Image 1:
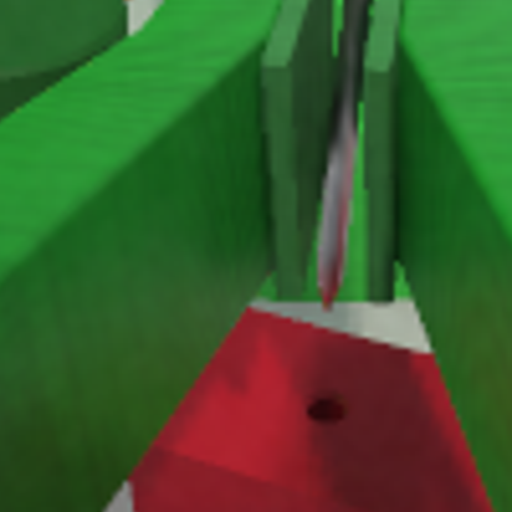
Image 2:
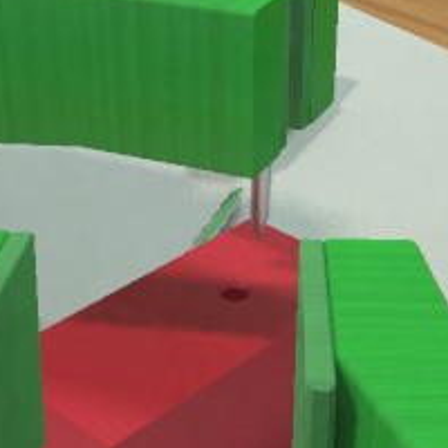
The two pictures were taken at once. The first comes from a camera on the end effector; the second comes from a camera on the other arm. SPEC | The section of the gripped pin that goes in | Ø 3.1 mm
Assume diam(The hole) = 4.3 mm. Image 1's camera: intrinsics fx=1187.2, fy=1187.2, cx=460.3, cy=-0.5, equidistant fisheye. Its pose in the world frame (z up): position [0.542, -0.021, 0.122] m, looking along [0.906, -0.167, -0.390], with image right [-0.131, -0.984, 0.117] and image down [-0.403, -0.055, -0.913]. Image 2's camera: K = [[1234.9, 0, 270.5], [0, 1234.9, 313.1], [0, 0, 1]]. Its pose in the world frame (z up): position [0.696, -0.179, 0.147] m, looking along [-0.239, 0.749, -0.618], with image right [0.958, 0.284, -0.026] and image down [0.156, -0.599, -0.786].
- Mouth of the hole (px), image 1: (326, 406)
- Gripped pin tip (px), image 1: (327, 310)
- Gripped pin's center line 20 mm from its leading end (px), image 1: (342, 151)
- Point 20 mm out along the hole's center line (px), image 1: (323, 264)
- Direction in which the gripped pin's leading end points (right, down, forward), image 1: [-0.13, 0.94, 0.31]
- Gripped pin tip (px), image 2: (258, 238)
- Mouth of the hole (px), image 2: (234, 291)
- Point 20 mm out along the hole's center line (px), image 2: (235, 181)
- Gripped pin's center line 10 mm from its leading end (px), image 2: (261, 185)
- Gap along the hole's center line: 11 mm
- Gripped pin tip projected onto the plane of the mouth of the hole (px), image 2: (257, 297)
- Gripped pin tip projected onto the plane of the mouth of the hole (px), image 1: (328, 384)
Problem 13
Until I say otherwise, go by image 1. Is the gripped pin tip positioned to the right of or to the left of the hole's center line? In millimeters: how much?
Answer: 0 mm
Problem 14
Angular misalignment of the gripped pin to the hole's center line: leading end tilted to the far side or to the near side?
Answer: Near side
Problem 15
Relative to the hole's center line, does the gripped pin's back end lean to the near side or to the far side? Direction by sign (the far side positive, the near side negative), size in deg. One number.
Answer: 3
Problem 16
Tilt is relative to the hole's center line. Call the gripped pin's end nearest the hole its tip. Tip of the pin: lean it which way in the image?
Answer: Right
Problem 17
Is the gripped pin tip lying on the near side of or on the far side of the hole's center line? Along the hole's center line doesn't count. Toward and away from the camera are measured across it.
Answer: Far side
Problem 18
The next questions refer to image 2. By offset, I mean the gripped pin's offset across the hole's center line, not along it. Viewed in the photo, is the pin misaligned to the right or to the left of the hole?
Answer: Right
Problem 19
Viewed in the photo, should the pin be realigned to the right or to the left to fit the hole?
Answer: Left
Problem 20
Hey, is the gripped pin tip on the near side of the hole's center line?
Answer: Yes
